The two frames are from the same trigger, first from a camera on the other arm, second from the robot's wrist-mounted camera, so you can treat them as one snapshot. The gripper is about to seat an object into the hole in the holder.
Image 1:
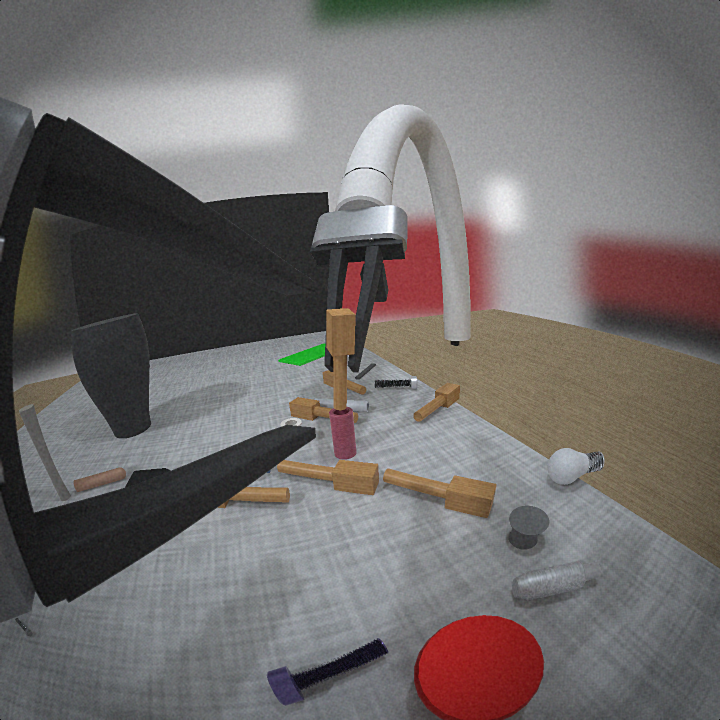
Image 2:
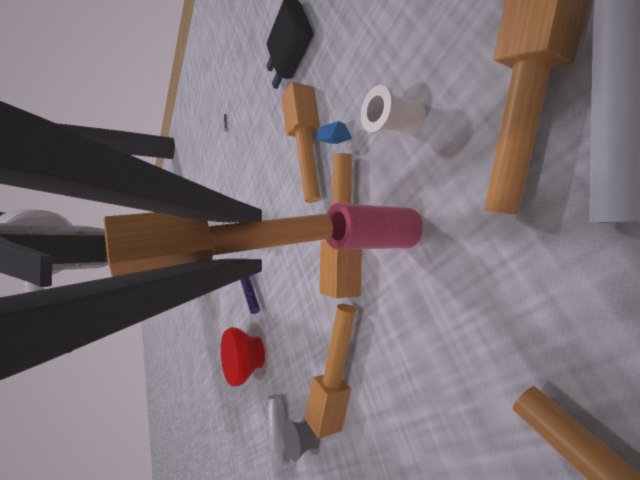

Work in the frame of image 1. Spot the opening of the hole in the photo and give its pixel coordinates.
(340, 411)

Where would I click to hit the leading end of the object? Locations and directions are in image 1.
(340, 406)

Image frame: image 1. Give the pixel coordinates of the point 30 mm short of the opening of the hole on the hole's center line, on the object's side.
(337, 379)

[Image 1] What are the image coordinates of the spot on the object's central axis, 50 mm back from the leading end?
(340, 354)

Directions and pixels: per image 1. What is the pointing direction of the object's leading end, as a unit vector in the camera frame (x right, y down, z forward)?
[-0.03, 0.92, 0.40]

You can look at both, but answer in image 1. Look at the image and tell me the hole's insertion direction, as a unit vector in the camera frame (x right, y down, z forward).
[0.07, 0.96, 0.29]

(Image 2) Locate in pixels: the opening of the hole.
(336, 226)

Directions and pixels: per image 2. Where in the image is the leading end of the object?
(326, 226)

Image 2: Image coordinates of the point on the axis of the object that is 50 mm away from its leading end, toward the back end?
(213, 240)

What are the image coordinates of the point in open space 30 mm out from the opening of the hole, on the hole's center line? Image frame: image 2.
(276, 224)

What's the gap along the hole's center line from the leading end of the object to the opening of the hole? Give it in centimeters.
0.47 cm

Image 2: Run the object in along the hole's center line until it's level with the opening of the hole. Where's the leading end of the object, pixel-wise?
(334, 226)

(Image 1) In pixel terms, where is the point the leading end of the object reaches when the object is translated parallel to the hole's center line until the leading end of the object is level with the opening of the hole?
(340, 411)

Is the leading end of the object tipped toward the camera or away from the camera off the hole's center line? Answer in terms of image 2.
toward

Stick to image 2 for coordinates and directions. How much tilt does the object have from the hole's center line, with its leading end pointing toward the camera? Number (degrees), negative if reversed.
5

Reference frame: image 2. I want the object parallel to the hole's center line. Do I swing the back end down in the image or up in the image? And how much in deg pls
up, 8°

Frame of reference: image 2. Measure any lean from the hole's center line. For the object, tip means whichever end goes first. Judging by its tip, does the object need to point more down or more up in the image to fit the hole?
down

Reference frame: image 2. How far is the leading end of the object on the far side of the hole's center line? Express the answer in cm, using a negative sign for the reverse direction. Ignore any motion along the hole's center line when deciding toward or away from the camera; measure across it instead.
0.09
